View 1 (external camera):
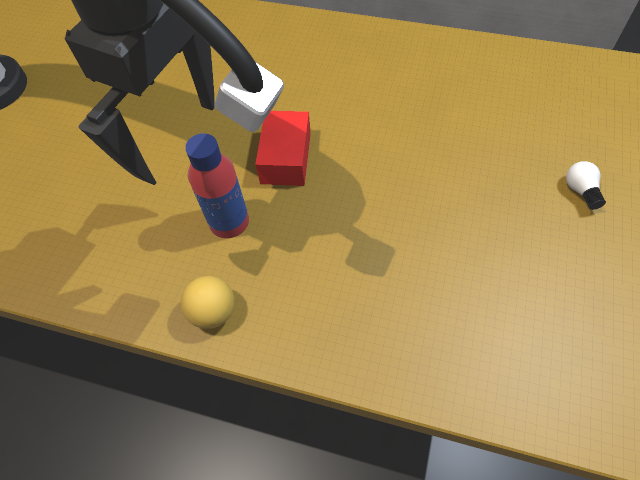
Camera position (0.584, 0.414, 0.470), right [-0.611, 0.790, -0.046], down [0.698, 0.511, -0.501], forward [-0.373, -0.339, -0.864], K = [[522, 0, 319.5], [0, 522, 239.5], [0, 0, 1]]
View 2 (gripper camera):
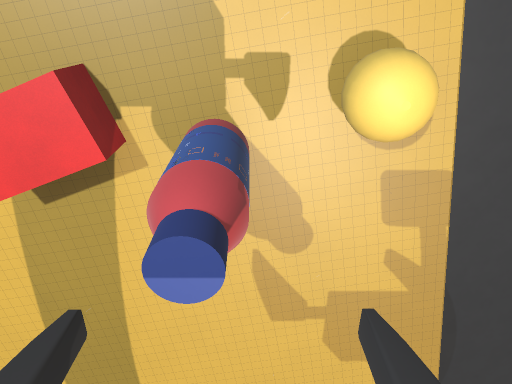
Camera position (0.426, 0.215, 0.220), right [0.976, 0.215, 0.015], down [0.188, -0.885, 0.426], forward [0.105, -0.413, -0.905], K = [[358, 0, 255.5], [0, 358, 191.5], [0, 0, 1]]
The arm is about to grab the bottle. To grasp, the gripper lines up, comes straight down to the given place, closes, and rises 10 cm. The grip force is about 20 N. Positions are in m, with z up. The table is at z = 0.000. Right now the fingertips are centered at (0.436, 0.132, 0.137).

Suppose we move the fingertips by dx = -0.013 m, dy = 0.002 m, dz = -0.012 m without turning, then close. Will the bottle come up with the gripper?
No.
